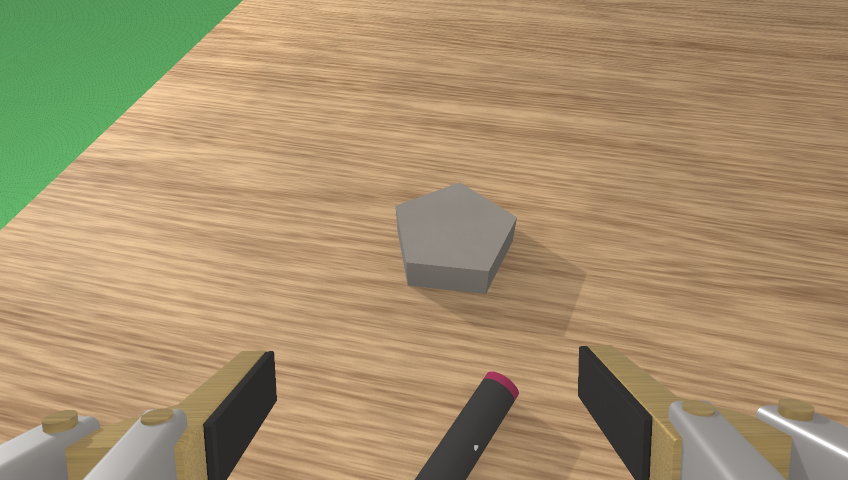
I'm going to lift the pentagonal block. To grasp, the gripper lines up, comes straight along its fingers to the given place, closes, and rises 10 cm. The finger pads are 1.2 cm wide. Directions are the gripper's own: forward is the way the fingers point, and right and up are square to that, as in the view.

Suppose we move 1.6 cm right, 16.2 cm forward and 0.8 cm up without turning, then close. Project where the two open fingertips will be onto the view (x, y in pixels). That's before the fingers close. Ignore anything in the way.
(391, 240) and (518, 238)

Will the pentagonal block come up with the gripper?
Yes

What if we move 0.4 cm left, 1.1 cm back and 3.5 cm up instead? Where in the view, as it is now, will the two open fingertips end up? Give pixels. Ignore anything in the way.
(232, 231) and (581, 226)

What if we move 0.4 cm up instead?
(275, 359) and (578, 354)

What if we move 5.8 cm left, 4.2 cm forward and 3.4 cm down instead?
(140, 426) and (355, 422)

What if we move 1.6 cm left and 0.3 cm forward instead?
(213, 371) and (507, 366)

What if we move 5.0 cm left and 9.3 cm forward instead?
(219, 286) and (387, 283)

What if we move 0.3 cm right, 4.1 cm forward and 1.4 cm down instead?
(326, 366) and (547, 362)

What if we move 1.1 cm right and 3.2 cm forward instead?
(347, 331) and (584, 327)
